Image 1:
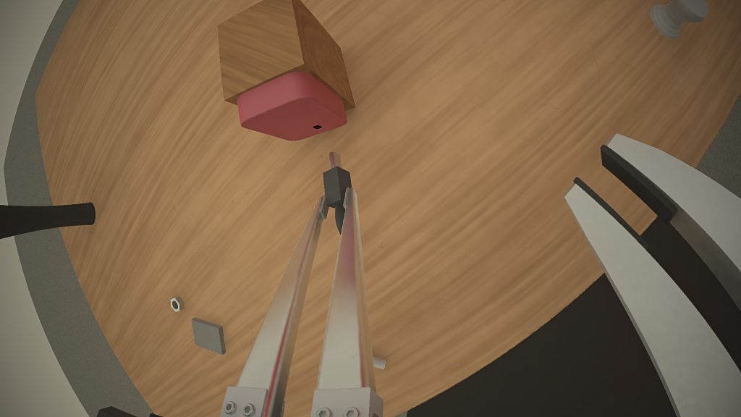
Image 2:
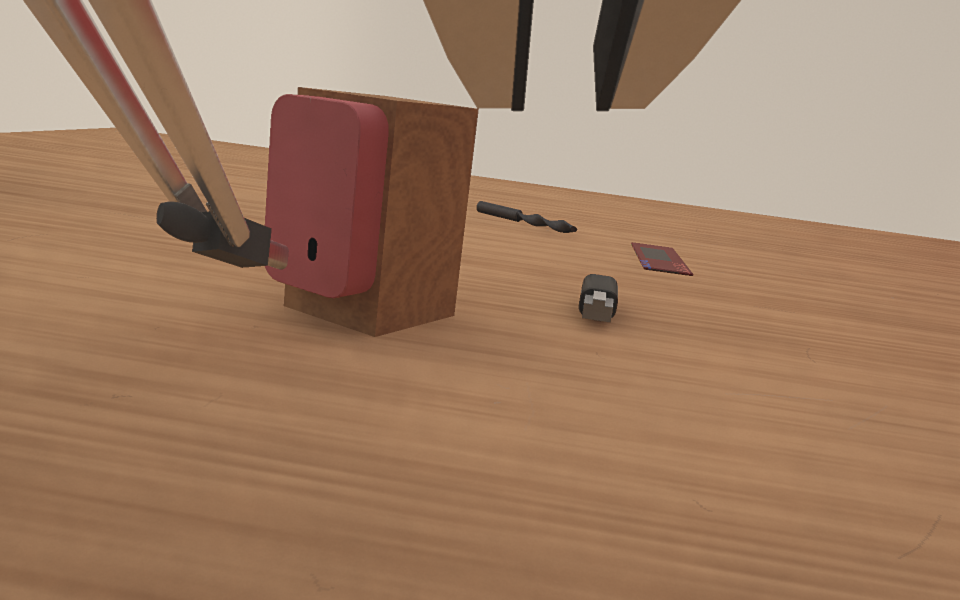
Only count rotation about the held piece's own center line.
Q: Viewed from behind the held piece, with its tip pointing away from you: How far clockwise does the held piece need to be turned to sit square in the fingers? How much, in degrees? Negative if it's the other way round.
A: 17

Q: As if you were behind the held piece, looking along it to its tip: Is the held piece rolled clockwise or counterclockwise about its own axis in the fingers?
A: counterclockwise

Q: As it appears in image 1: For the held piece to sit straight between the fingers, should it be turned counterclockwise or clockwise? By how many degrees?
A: clockwise, 17°
